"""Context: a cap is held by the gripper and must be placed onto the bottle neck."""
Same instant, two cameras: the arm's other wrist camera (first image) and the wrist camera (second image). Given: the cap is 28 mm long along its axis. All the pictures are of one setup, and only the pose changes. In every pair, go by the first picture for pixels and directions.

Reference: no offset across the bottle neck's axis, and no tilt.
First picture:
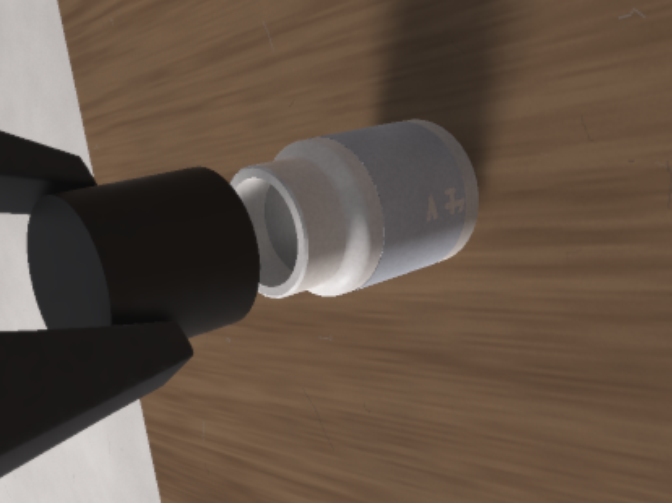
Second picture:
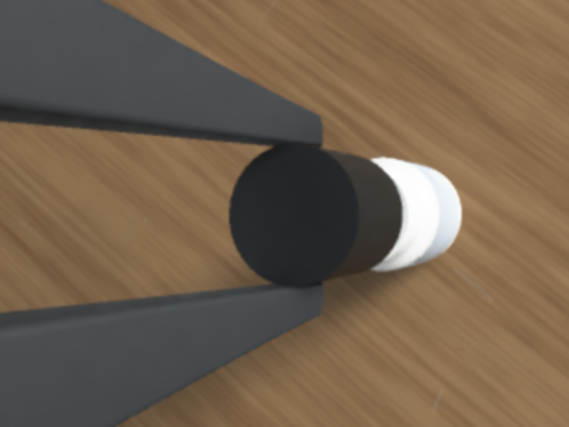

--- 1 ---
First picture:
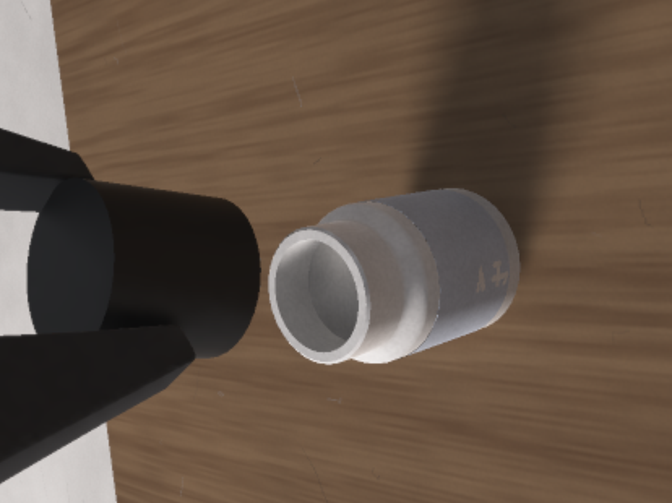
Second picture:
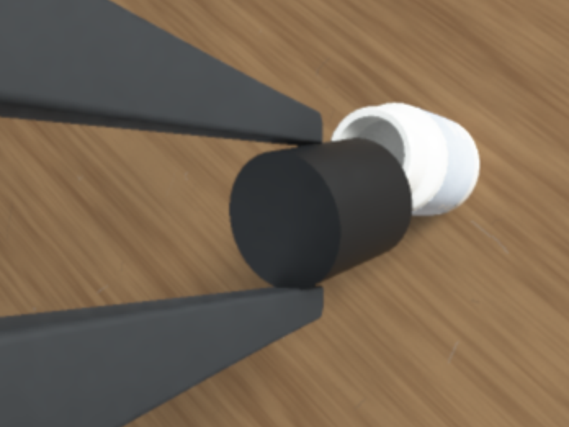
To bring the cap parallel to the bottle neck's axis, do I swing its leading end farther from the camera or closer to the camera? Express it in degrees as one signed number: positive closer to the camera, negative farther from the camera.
0

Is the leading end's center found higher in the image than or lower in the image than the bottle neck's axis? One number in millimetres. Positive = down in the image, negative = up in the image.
-7.4
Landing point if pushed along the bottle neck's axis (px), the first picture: [268, 265]
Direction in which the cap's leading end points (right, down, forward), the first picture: [0.76, 0.07, 0.64]

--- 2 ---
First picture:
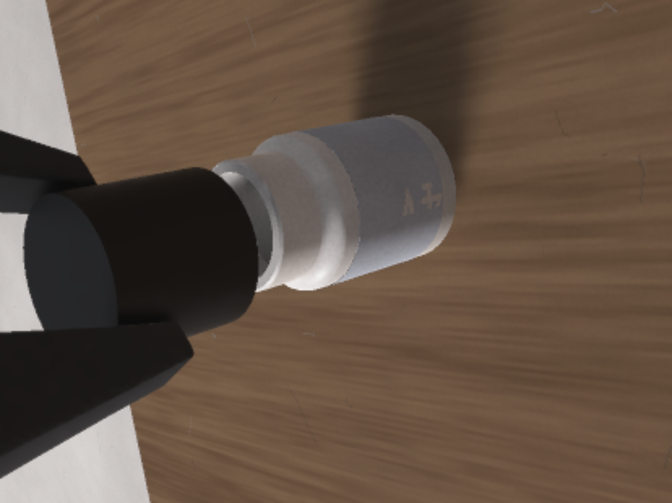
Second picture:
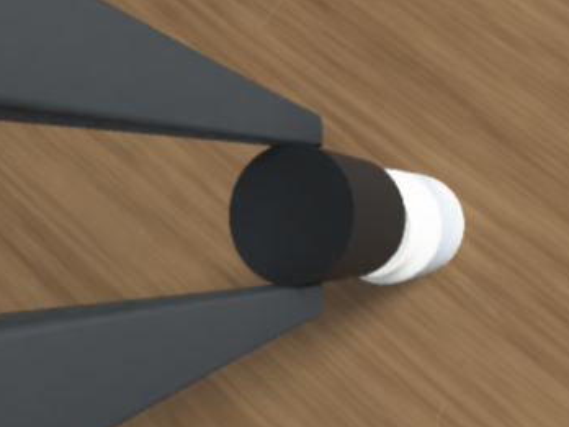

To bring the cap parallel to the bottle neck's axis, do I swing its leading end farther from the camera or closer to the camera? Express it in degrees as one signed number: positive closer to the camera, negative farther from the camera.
4

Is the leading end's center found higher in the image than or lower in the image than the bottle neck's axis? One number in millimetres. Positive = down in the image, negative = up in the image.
1.9
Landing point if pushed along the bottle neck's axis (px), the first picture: [245, 236]
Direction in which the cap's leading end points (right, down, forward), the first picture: [0.74, -0.21, 0.64]

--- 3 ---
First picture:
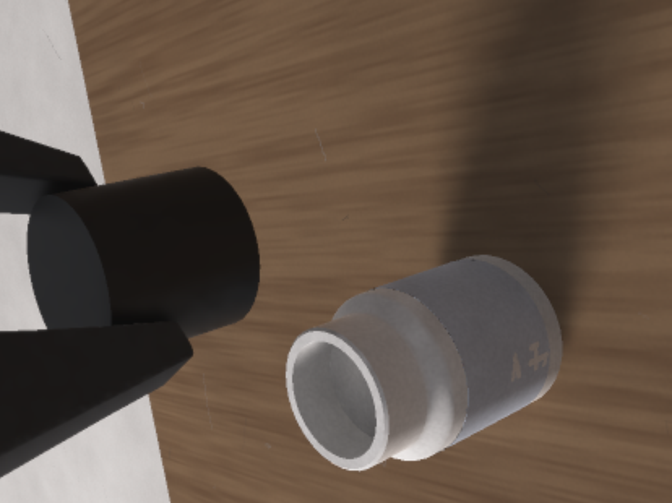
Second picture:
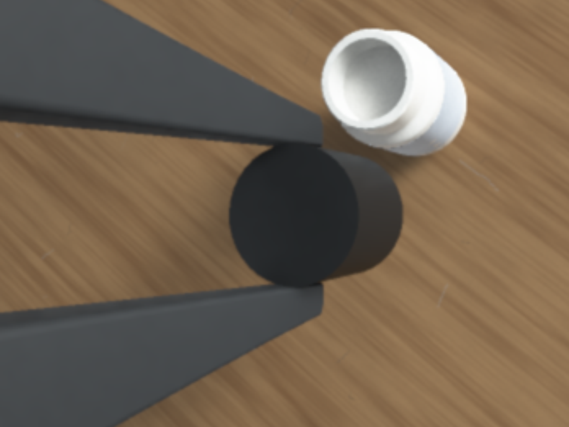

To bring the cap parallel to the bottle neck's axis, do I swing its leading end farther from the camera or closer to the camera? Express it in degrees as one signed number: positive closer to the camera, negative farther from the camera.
0

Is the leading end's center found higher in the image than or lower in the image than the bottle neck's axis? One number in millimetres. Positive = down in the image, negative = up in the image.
-31.3
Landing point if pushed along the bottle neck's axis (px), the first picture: [239, 238]
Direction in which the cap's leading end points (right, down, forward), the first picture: [0.78, -0.21, 0.59]
